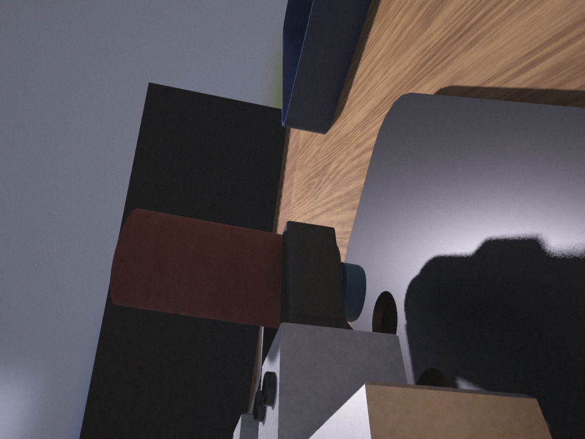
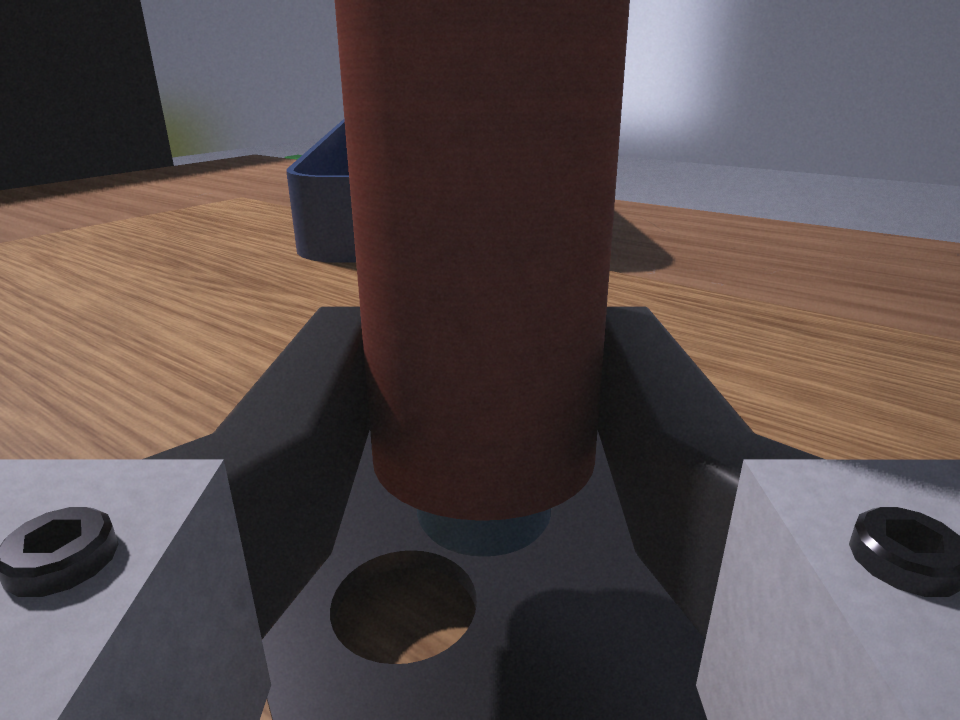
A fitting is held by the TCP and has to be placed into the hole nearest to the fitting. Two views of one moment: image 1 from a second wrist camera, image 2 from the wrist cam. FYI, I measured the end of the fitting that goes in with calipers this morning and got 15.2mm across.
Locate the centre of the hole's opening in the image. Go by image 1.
(383, 321)
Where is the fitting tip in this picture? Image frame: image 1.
(356, 293)
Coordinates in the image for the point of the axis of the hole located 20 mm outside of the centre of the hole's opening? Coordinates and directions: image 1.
(316, 313)
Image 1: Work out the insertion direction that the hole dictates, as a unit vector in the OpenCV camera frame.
[0.97, 0.15, 0.17]
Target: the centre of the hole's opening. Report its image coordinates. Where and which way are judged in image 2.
(404, 601)
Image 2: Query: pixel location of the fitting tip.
(484, 513)
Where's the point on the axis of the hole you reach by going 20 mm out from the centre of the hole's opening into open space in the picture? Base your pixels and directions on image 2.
(393, 461)
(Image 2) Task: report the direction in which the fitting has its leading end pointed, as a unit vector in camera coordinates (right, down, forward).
[0.00, 0.92, 0.39]
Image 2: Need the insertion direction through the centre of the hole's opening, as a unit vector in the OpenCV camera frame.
[0.00, 0.90, 0.43]
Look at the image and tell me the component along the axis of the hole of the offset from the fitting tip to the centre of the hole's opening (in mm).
11.5
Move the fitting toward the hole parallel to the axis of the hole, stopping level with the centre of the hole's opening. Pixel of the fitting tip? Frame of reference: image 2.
(484, 589)
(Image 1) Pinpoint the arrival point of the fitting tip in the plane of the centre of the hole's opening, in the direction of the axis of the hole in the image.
(396, 298)
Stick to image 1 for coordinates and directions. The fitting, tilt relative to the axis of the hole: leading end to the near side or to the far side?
Near side
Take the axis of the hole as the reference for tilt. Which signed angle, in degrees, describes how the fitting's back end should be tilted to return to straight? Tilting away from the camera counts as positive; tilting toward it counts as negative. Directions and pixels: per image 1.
-2°
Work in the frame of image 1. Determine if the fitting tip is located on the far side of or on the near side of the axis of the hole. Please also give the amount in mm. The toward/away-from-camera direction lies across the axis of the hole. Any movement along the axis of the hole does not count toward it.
7.1 mm to the near side
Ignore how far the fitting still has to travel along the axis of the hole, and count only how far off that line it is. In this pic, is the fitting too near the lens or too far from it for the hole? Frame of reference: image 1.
Too near
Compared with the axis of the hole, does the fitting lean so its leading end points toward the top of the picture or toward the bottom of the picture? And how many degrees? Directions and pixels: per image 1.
2° down
